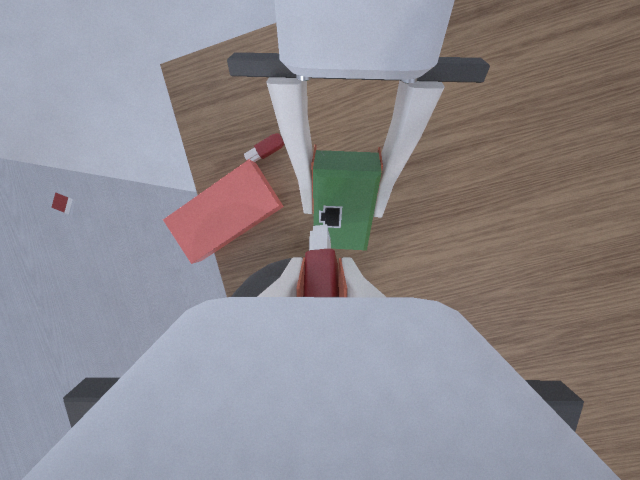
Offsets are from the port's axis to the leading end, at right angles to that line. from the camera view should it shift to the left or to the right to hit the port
to the right
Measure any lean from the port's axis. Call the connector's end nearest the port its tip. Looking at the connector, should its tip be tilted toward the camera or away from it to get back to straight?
away
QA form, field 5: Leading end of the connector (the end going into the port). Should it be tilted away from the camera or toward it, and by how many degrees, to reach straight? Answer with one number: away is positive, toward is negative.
7°
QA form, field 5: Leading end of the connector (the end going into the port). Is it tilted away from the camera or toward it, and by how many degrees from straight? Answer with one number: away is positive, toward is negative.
-7°
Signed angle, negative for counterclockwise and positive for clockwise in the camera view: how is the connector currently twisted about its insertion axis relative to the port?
-11°
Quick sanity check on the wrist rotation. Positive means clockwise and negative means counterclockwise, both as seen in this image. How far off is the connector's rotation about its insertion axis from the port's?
-11°
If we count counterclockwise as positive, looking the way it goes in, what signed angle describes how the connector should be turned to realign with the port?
-11°
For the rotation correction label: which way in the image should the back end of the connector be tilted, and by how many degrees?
Left, 4°
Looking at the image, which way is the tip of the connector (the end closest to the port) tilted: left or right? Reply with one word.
left
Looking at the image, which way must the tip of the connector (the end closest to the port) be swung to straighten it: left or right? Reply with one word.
right
